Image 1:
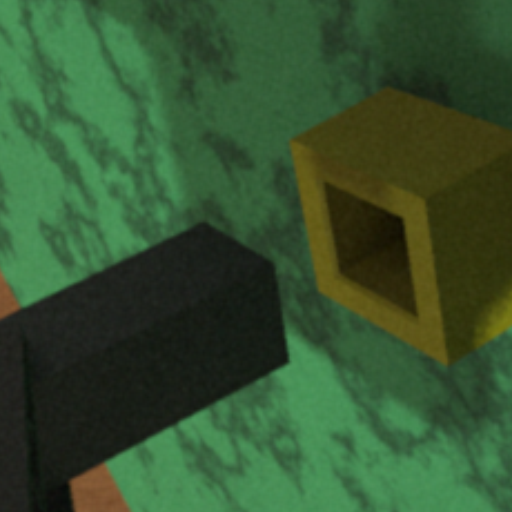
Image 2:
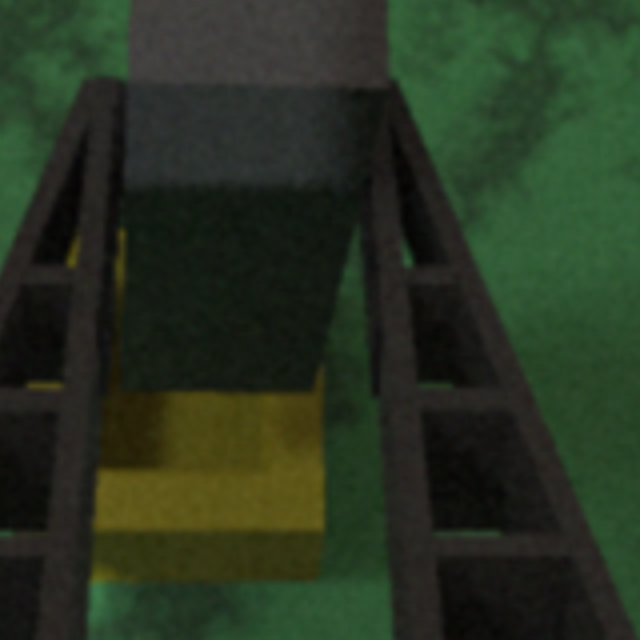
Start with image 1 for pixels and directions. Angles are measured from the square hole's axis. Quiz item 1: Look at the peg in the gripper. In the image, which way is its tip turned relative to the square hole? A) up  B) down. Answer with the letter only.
B
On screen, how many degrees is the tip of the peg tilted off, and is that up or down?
3°, down
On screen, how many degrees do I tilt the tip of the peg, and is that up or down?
3°, up
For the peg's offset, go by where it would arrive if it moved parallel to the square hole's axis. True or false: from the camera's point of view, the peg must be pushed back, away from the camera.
True
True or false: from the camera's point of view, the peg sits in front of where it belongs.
True
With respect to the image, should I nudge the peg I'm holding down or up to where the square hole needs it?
down
